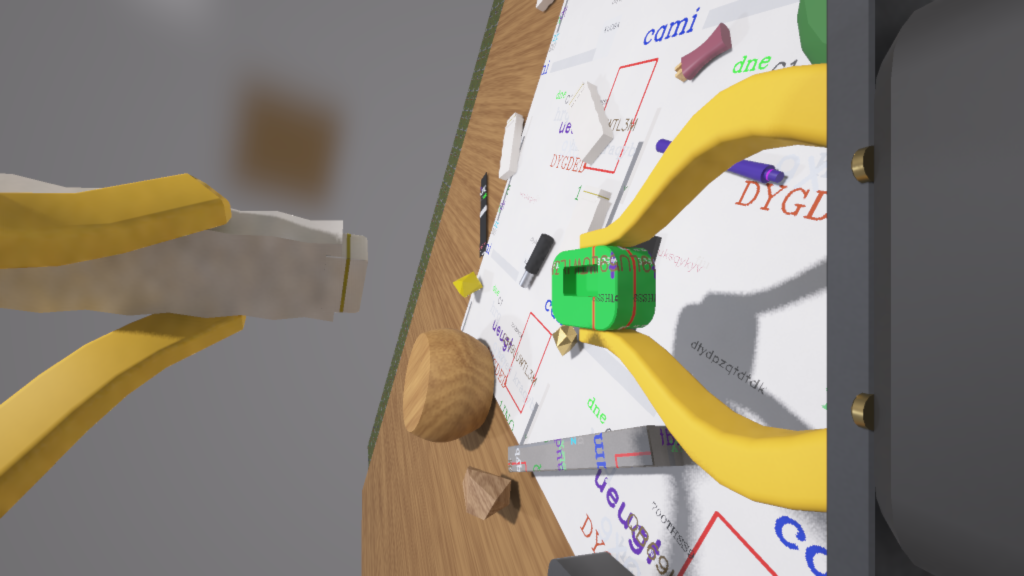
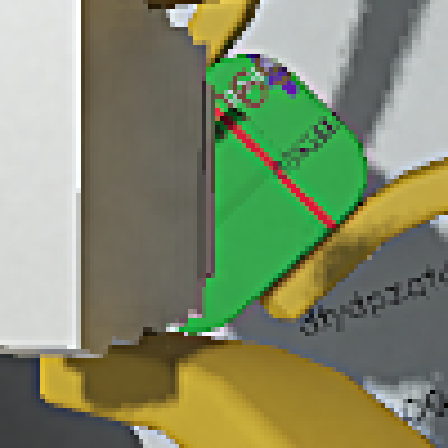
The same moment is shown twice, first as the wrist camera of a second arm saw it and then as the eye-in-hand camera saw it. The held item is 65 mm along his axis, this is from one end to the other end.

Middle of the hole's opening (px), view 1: [579, 280]
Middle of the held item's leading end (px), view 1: [363, 275]
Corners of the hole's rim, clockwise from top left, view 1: [563, 266], [598, 263], [598, 297], [563, 295]
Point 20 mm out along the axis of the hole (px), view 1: [528, 280]
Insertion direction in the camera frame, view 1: [0.89, 0.00, 0.45]
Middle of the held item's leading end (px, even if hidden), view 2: [166, 181]
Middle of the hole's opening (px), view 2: [208, 181]
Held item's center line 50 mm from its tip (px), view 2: [62, 162]
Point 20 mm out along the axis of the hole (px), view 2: [197, 185]
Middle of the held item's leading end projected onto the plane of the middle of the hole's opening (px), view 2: [212, 169]
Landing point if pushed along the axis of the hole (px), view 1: [582, 278]
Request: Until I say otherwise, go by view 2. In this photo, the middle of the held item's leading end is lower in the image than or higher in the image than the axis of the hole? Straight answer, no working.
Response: Higher
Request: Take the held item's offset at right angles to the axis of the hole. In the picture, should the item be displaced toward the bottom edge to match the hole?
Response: Yes
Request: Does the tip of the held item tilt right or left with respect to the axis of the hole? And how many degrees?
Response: Right, 3°
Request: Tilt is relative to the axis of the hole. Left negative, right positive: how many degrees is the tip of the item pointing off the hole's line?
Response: 3°
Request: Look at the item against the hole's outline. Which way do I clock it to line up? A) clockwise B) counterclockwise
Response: A
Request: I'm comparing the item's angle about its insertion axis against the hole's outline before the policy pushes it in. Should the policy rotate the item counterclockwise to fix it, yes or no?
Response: No.
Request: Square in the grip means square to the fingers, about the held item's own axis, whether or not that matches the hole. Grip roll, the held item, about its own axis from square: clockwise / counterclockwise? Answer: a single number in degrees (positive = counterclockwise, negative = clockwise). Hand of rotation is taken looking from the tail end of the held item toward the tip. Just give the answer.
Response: 0
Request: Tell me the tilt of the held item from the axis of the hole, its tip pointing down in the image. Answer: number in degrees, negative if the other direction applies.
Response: +3
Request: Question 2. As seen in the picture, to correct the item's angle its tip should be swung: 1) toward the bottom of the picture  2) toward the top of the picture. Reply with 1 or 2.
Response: 2
